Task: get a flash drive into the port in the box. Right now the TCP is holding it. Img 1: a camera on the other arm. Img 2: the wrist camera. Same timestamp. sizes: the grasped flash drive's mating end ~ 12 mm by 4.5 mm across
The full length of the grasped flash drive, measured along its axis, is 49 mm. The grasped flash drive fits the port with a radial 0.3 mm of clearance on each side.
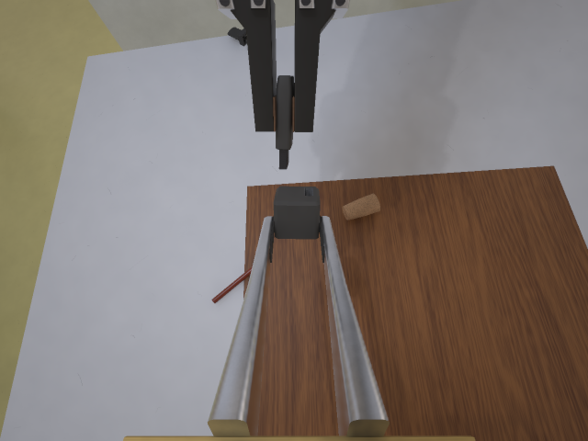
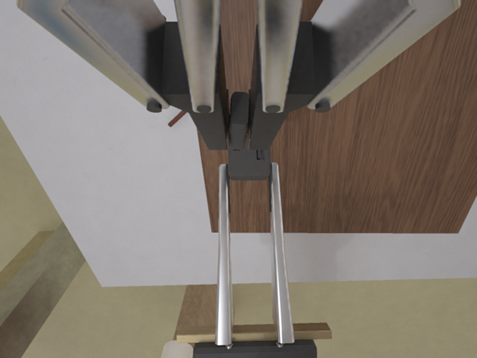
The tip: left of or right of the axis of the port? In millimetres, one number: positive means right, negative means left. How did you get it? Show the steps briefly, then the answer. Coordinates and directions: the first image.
Tip at (283, 166), port at (308, 191)
Gap along the axis ≈ 15.4 mm
Pushed straight in, it lands at (284, 190)
Its miss has a component of 24.2 px left
Scale that way ≈ 1.61 px/mm
Offset = 24.2 / 1.61 = 15.0 mm
Final answer: -15.0

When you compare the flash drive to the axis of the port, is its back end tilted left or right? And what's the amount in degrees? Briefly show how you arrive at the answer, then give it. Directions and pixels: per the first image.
Tip at (283, 166)
30 mm back along its center line: (285, 113)
If it were straight, that would be at (282, 113)
The difference has a component of 2.3 px right
At about 1.81 px/mm, that's 2.3 / 1.81 = 1.3 mm
Its back end leans asin(1.3 / 30) = 2° that way, so its tip points left
Final answer: right, 2 deg

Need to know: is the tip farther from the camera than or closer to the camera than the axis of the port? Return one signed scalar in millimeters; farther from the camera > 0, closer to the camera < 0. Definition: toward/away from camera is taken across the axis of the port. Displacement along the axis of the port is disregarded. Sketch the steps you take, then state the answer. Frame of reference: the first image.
The first image: tip at (283, 166), port at (308, 191)
The second image: tip at (236, 140), port at (260, 150)
Let g be the gap along the axis, d the offset away from the first image's camera, and s the offset to the right in the first image
s ≈ -15.0 mm
In the first image it looks 14.8 mm out along the axis: 0.92 g + 0.38 d + 0.02 s = 14.8
In the second image it looks 1.4 mm out along the axis: 0.25 g + 0.92 d + 0.31 s = 1.4
Solving: g = 15.4 mm, d = 2.4 mm
Final answer: 2.4
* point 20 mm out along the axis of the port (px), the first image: (309, 160)
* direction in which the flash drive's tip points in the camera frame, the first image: [-0.04, 0.88, 0.46]
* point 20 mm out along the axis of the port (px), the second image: (263, 141)
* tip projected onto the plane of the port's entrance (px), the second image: (236, 147)
